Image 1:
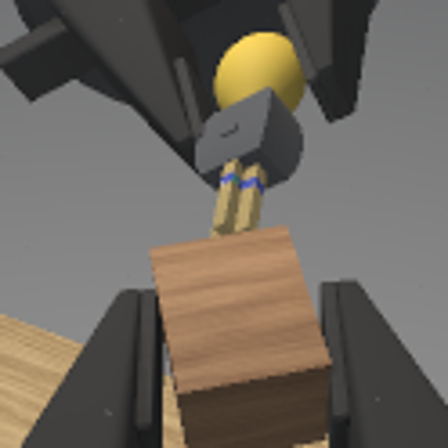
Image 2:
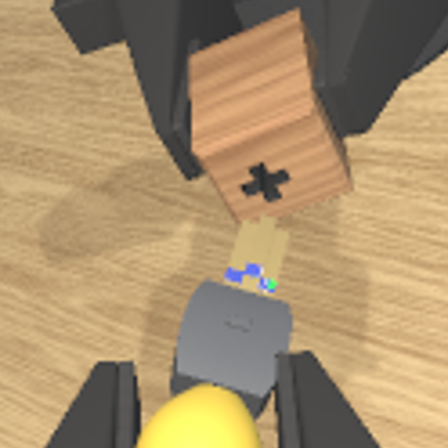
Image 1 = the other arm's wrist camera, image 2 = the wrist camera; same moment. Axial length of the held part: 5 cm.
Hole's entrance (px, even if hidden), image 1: (234, 274)
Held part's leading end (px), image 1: (232, 239)
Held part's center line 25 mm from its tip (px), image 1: (251, 136)
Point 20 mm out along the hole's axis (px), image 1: (210, 184)
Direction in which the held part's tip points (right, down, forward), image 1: [-0.09, 0.78, -0.62]
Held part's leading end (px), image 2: (265, 230)
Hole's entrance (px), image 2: (265, 183)
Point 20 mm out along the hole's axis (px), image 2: (274, 273)
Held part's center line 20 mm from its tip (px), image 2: (234, 337)
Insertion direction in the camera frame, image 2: [-0.05, -0.80, 0.60]
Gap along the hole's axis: 8.6 mm
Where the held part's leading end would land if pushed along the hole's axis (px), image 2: (261, 193)
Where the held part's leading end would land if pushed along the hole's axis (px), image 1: (243, 280)
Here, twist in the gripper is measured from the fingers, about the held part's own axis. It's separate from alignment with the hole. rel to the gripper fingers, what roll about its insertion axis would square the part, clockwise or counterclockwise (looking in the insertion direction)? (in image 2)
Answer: counterclockwise
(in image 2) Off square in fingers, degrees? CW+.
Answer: +10°
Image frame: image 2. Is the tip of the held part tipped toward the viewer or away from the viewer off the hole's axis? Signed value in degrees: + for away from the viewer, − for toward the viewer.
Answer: -7
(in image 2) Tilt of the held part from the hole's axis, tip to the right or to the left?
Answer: Right
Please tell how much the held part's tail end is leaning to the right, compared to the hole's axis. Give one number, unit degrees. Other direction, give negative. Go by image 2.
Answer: -17
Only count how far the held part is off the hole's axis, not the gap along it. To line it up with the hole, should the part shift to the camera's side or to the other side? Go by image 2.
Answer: the camera's side
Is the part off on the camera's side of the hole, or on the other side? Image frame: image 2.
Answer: the other side
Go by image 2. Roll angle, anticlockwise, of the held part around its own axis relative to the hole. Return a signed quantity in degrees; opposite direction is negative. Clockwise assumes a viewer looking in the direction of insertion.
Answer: -34
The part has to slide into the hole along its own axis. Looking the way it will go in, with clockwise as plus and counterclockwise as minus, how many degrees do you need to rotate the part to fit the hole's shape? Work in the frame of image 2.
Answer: -34°
